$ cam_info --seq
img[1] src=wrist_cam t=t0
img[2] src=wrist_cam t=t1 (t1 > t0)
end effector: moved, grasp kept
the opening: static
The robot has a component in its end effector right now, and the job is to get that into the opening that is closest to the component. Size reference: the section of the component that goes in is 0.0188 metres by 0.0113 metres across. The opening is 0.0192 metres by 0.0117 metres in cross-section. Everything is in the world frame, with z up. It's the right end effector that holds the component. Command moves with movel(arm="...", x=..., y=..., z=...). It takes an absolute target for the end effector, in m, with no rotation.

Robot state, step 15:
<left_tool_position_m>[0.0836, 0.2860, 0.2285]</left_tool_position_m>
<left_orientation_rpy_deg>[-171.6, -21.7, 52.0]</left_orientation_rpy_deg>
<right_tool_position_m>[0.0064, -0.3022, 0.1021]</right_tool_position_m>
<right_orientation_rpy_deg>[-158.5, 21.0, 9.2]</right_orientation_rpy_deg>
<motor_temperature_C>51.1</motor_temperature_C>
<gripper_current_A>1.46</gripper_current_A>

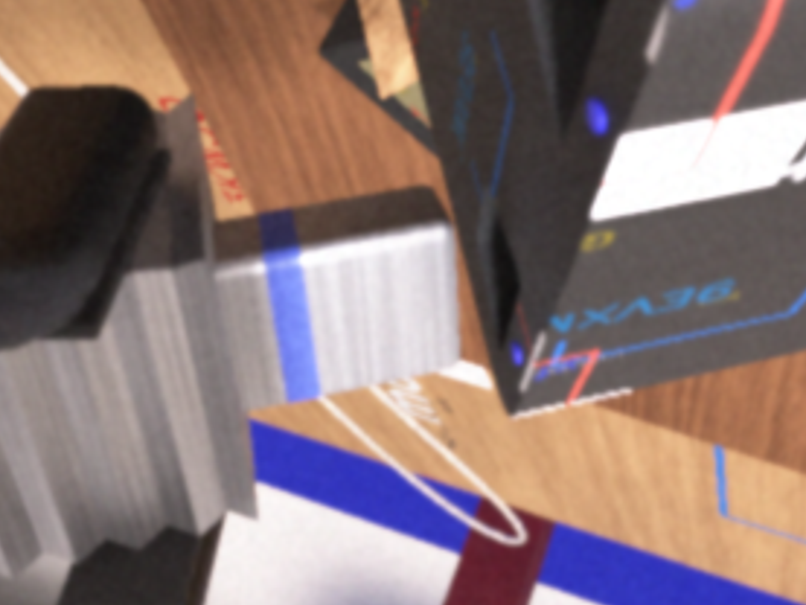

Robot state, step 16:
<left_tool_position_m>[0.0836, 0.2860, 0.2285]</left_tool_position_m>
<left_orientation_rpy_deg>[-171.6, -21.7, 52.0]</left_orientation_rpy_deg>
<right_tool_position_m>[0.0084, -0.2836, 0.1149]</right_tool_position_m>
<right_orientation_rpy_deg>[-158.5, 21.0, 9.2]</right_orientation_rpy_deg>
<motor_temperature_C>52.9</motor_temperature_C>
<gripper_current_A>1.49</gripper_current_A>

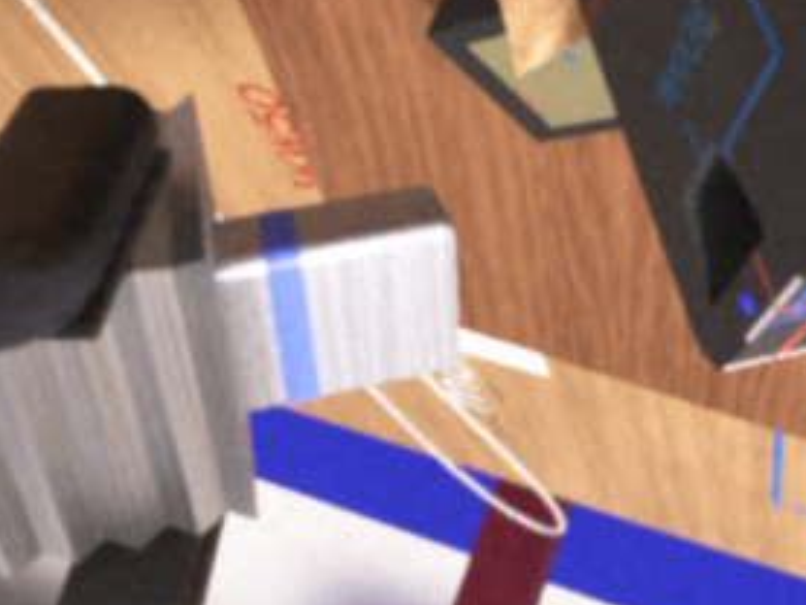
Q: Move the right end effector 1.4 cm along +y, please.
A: movel(arm="right", x=0.0084, y=-0.2696, z=0.1149)
